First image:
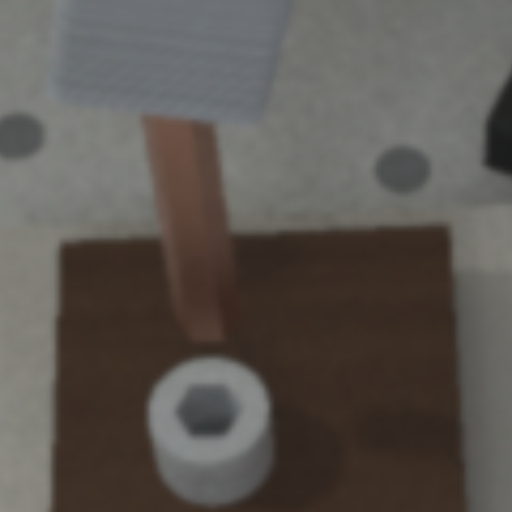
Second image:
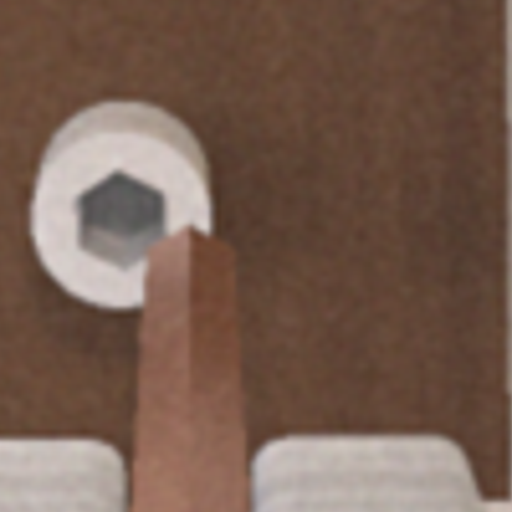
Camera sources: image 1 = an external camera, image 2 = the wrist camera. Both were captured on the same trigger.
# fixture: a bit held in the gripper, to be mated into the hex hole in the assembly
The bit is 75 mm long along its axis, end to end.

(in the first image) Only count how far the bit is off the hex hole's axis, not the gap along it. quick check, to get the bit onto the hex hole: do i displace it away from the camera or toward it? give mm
toward the camera, 3 mm

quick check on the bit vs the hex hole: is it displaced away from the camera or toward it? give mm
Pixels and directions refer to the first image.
away from the camera, 3 mm

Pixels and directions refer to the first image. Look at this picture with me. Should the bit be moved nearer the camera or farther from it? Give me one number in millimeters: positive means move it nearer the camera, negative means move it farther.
+3 mm

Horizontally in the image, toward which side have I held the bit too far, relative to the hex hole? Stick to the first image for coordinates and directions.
The right.

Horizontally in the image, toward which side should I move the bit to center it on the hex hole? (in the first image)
The left.

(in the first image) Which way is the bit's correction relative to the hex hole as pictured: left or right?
Left
